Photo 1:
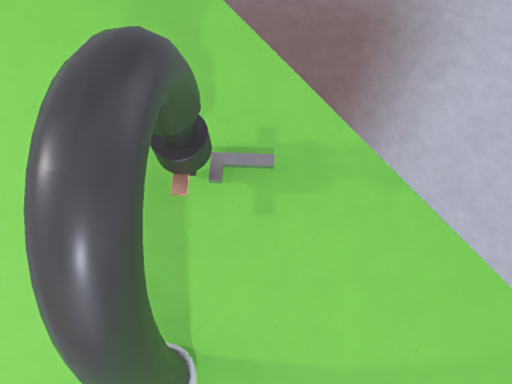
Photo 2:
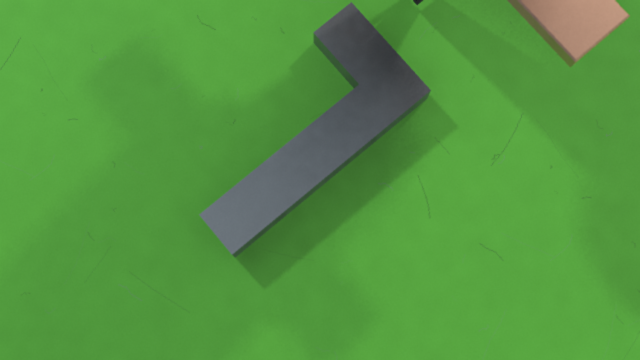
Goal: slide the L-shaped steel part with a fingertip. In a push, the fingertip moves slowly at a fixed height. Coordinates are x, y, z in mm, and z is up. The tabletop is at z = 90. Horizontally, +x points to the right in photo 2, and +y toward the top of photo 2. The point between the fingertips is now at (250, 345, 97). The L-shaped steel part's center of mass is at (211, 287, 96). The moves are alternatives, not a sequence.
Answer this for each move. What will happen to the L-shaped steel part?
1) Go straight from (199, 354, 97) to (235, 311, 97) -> It slides, and turns clockwise by about 25° (seen from above).
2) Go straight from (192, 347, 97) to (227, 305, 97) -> It slides, and turns clockwise by about 25° (seen from above).
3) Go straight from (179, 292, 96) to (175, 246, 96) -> It slides, and turns counterclockwise by about 15° (seen from above).
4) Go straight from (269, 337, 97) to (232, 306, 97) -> It slides along with almost no turn.
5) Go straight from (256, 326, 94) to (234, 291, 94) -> It slides, and turns clockwise by about 5° (seen from above).
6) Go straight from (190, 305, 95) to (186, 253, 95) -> It slides, and turns counterclockwise by about 15° (seen from above).
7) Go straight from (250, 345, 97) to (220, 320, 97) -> It slides, and turns counterclockwise by about 5° (seen from above).
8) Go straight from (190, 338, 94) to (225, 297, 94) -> It slides, and turns clockwise by about 25° (seen from above).
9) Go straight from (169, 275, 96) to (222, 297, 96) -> It slides along with almost no turn.
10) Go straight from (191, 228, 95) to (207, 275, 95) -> It slides, and turns clockwise by about 10° (seen from above).
